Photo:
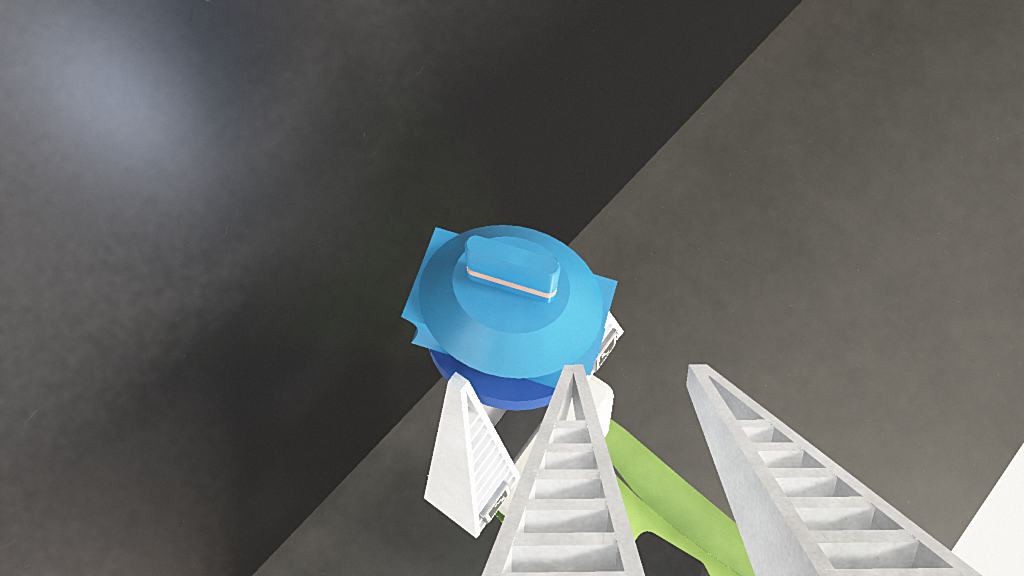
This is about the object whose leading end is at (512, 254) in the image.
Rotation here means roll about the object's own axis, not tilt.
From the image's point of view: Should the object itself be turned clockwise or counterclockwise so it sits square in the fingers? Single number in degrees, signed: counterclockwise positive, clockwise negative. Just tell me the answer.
-18.6
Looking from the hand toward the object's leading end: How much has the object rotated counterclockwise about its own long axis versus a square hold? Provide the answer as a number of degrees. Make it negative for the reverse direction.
-18.6
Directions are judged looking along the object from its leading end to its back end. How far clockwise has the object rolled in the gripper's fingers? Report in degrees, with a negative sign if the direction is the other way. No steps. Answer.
-18.6
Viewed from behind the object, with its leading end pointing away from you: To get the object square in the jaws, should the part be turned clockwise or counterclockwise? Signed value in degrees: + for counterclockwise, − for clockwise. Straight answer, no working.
18.6
